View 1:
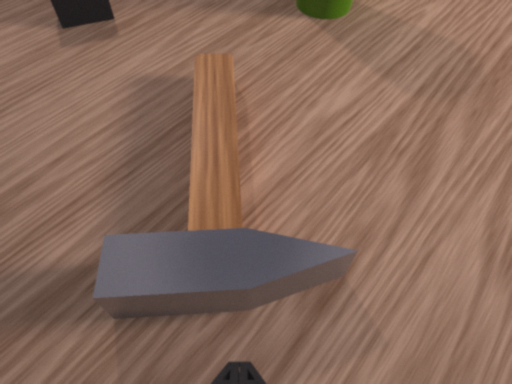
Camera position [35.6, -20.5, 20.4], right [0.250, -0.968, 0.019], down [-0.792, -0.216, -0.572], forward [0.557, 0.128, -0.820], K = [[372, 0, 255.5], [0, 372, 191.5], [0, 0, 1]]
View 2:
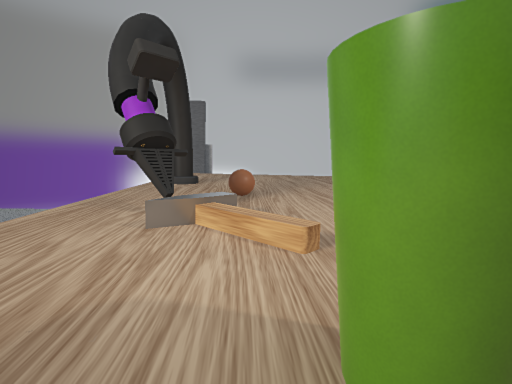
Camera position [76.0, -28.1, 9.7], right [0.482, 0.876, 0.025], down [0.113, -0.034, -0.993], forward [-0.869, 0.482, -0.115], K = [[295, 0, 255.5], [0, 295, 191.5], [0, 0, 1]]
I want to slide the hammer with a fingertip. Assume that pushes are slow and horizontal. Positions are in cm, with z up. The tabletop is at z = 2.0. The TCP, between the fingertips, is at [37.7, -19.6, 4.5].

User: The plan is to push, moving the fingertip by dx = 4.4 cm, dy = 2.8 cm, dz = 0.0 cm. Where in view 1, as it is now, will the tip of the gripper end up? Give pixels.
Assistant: [207, 258]

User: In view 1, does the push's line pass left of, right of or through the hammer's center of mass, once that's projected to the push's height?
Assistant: Through it

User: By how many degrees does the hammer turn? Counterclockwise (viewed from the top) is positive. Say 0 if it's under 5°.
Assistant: 0
